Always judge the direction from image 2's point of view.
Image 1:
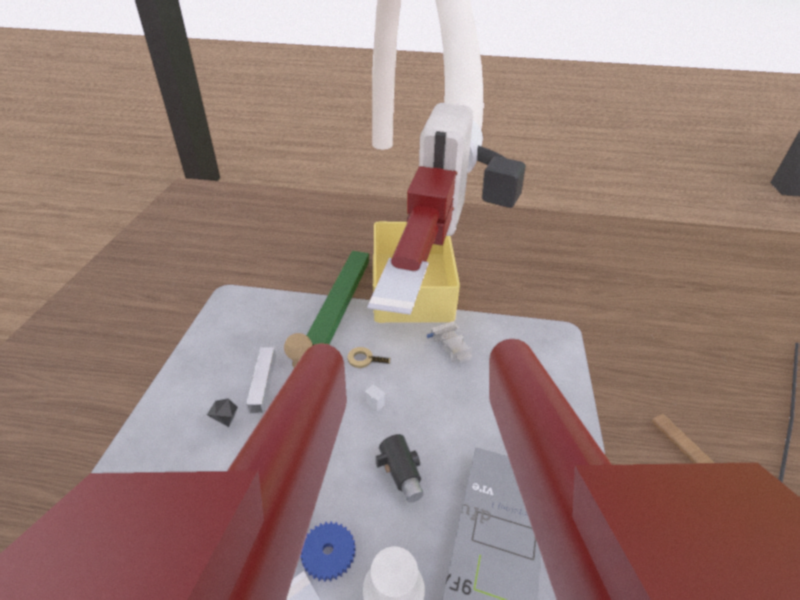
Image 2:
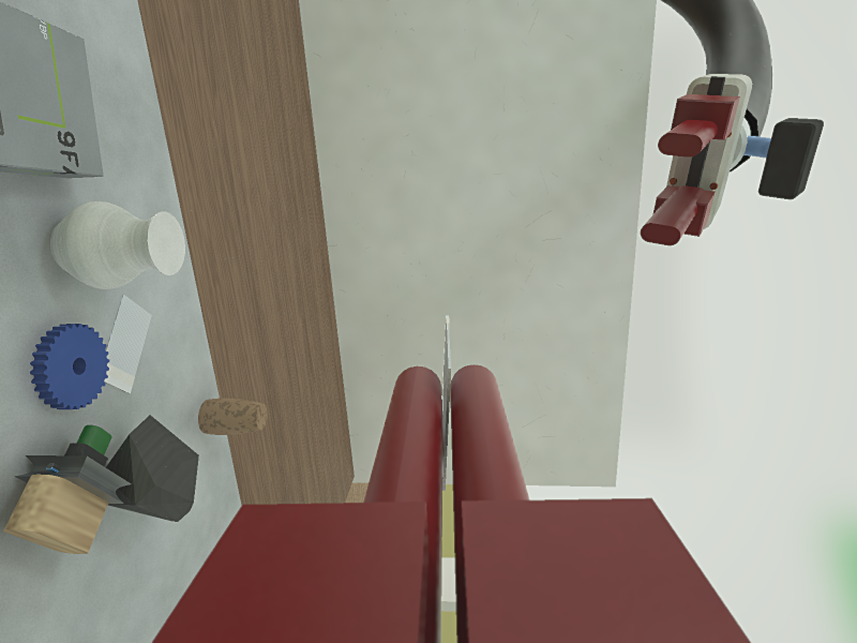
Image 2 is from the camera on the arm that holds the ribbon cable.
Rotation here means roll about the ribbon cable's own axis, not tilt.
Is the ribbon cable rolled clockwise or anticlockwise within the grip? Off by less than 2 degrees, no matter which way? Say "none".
clockwise
